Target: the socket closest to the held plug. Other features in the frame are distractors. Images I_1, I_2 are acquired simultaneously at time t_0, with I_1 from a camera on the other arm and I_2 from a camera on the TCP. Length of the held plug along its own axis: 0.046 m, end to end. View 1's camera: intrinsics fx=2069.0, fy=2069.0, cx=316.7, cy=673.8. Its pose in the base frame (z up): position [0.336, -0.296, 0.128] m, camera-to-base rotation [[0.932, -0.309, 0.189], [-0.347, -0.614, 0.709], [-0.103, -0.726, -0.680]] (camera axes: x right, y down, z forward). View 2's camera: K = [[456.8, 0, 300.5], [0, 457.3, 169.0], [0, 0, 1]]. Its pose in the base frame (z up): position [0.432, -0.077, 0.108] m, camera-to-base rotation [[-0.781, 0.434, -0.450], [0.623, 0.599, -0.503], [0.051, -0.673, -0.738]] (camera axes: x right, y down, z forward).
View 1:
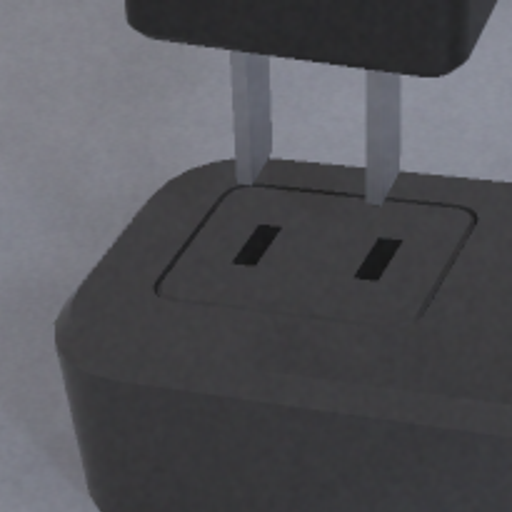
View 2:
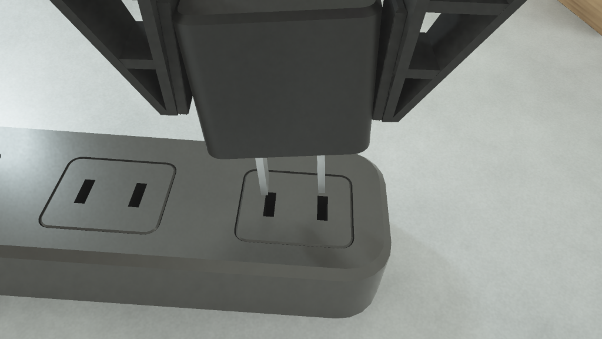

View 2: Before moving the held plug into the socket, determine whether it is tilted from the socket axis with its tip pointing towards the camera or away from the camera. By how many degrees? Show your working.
If it were straight, the held plug would be seen about 40° from end-on
It's seen about 42° from end-on
Its top leans 42 - 40 = 2° away from the camera, so its tip points towards the camera
So: 2 deg towards
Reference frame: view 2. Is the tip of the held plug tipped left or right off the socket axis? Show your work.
Tip at [293, 184]
30 mm back along its center line: [284, 73]
If it were straight, that would be at [299, 75]
The difference has a component of 15.7 px left
At about 5.58 px/mm, that's 15.7 / 5.58 = 2.8 mm
Its top leans asin(2.8 / 30) = 5° that way, so its tip points right
So: Right
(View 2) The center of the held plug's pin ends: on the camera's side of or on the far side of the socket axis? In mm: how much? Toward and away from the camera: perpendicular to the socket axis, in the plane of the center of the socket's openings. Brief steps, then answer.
View 2: tip at [293, 184], socket at [296, 206]
View 1: tip at [318, 179], socket at [317, 252]
Let g be the gap along the axis, d the offset away from view 2's camera, and s the offset to the right in view 2
s ≈ -1.0 mm
In view 2 it looks 4.8 mm out along the axis: 0.61 g + 0.79 d + 0.01 s = 4.8
In view 1 it looks 6.6 mm out along the axis: 0.85 g - 0.48 d + 0.21 s = 6.6
Solving: g = 8.0 mm, d = -0.1 mm
So: 0.1 mm to the camera's side
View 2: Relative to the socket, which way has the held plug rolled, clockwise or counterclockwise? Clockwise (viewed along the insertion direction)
Counterclockwise
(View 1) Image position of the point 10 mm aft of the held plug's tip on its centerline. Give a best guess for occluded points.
[316, 84]
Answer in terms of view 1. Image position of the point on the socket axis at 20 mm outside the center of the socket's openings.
[294, 61]
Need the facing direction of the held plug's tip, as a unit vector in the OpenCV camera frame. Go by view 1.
[0.02, 0.70, 0.72]
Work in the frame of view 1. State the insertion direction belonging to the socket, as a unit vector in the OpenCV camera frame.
[0.10, 0.73, 0.68]
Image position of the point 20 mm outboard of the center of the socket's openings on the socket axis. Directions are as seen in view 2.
[300, 147]
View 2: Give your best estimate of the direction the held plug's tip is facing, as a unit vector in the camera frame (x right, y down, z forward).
[0.04, 0.69, 0.73]
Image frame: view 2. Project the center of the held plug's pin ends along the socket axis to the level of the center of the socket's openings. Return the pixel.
[291, 206]
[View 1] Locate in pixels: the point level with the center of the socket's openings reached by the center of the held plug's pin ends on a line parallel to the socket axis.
[327, 252]
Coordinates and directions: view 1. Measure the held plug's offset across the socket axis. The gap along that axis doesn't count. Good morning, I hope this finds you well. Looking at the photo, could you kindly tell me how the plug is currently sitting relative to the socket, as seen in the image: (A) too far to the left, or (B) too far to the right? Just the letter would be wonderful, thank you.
B
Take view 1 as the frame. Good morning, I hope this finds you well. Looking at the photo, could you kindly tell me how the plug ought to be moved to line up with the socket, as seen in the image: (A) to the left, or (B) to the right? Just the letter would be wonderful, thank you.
A
